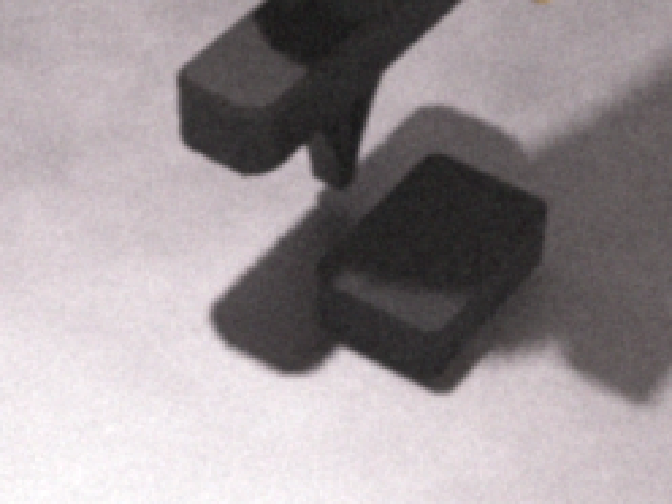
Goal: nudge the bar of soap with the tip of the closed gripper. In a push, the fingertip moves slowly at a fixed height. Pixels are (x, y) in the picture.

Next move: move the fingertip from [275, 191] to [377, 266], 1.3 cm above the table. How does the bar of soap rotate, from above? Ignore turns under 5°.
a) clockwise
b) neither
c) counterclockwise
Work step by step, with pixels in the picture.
In the picture, it goes mostly right.
The center of mass is at [432, 262].
The push's line passes below the center of mass.
Pushing right, below the center of mass, turns it counterclockwise.
Answer: c
